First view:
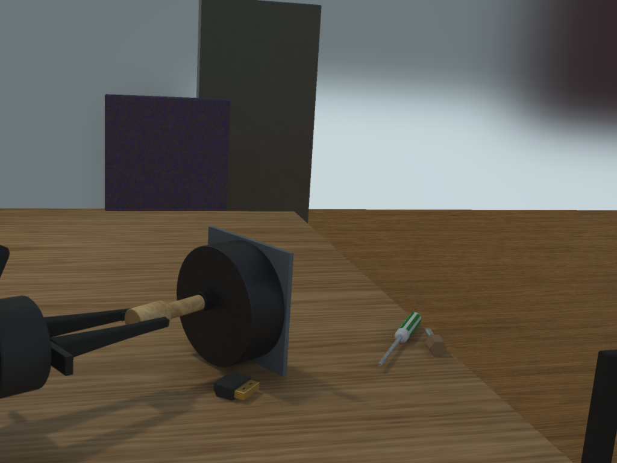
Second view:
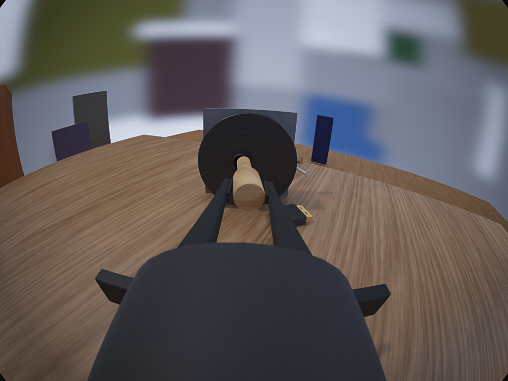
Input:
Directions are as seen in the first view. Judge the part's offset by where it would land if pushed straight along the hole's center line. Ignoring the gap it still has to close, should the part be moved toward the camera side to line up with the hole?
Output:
No
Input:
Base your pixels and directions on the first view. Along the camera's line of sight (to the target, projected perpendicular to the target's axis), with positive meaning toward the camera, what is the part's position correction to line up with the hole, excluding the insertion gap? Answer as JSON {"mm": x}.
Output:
{"mm": -4}
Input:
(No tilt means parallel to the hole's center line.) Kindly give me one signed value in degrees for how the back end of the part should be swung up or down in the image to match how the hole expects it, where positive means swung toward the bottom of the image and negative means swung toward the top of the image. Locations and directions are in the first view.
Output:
-2.7°
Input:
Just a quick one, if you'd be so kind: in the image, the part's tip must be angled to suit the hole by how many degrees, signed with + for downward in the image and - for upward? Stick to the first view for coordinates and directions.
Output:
+2.7°
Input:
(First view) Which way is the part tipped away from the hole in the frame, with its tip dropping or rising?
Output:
rising
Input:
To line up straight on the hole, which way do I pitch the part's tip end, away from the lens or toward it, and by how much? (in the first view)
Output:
Toward the lens, 5.2°
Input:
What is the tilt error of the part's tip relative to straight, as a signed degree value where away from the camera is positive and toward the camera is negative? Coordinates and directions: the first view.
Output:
+5.2°
